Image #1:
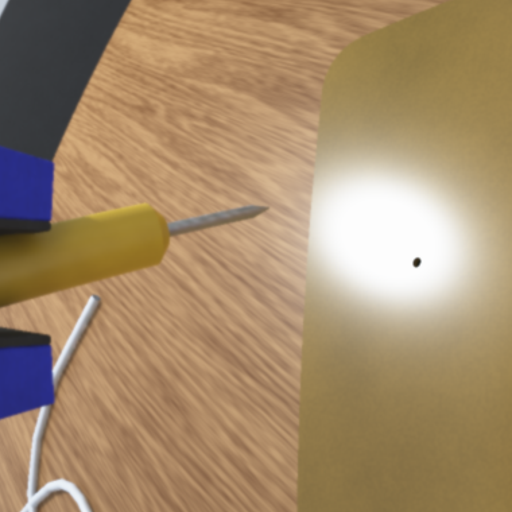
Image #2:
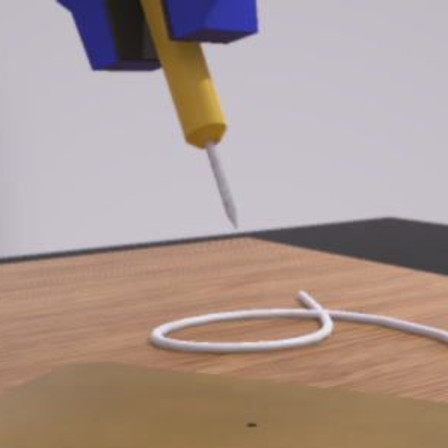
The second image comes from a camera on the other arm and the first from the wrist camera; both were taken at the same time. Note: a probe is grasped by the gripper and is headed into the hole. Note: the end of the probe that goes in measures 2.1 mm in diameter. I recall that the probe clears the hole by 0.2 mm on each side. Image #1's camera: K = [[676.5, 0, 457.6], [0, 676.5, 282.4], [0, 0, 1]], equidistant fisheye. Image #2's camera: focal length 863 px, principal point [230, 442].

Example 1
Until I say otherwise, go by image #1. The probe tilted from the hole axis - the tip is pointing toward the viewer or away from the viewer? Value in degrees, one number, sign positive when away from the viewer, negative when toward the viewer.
-0.7
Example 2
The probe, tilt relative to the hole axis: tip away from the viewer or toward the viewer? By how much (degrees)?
Toward, 0.7°
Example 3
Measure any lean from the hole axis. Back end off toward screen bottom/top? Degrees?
Toward screen bottom, 29.3°
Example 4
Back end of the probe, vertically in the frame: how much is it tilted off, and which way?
29.3°, down
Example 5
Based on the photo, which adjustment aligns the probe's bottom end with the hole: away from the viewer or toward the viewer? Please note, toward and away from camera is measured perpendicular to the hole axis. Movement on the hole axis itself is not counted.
Away
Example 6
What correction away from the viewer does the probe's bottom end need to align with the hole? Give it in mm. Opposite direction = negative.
3
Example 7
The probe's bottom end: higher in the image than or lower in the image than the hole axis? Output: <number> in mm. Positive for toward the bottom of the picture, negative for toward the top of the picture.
2
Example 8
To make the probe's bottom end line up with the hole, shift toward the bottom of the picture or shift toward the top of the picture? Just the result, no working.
Up
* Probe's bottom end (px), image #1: [269, 207]
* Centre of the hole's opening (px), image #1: [416, 262]
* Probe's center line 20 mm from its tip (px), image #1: [156, 233]
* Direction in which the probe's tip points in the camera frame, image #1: [0.66, -0.24, 0.71]
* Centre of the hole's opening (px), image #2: [251, 425]
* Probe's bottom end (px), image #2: [236, 228]
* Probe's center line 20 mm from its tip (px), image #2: [207, 138]
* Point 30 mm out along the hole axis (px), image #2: [251, 293]
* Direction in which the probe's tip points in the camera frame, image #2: [0.30, 0.95, -0.05]
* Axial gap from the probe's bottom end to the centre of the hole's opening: 43 mm
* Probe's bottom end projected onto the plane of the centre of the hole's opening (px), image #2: [237, 425]
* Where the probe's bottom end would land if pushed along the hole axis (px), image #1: [422, 274]
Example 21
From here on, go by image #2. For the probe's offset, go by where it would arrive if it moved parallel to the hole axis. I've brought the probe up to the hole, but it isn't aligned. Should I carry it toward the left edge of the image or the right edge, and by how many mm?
The right edge, 3 mm
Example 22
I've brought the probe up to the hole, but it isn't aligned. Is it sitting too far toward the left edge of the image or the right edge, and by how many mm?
The left edge, 3 mm
